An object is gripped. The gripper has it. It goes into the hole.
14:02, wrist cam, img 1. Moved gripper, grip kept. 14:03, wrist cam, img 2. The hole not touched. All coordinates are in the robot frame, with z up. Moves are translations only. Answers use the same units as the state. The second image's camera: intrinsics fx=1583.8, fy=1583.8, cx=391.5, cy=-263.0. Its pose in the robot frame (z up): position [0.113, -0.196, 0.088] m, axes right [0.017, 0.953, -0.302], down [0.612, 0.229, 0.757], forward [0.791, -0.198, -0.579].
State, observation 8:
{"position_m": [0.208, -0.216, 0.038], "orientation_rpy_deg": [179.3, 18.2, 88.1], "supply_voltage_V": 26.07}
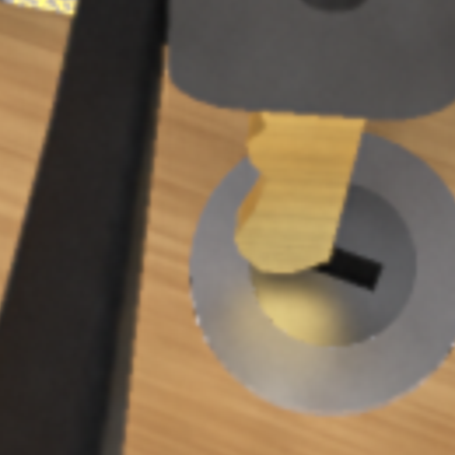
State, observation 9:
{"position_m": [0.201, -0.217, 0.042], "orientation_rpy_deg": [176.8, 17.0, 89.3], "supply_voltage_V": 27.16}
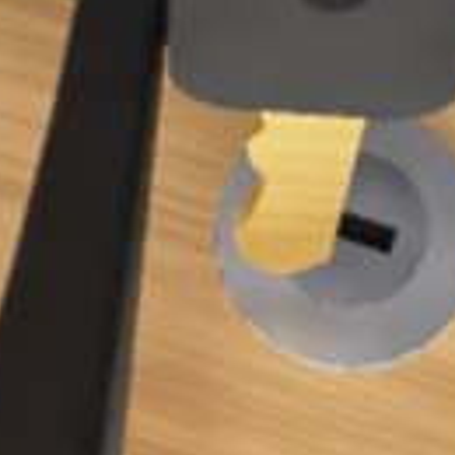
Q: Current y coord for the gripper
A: -0.217 m
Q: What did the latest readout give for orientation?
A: [176.8, 17.0, 89.3]
